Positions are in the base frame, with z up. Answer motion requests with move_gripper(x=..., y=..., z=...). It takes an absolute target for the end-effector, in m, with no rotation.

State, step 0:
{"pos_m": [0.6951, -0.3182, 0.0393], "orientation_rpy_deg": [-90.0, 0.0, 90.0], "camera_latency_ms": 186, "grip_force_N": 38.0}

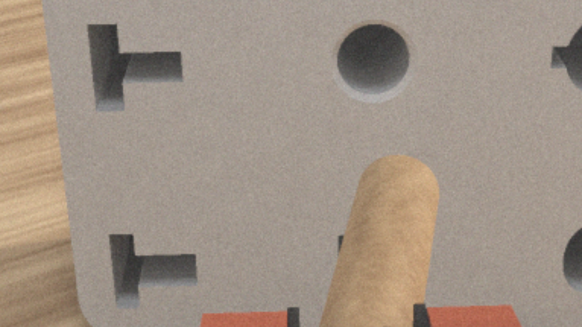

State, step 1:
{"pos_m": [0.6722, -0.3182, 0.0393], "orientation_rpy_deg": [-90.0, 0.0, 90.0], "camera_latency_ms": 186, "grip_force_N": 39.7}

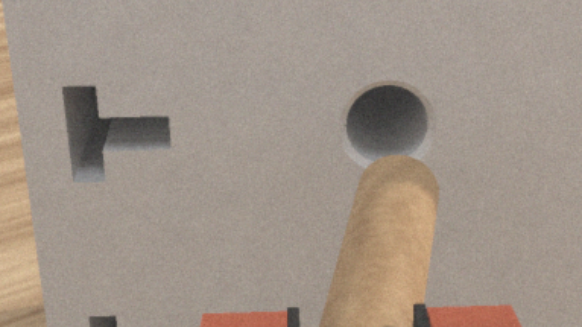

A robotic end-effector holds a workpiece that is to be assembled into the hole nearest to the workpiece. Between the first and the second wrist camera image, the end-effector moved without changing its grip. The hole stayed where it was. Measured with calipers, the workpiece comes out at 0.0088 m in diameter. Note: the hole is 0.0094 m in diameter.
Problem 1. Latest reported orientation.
[-90.0, 0.0, 90.0]
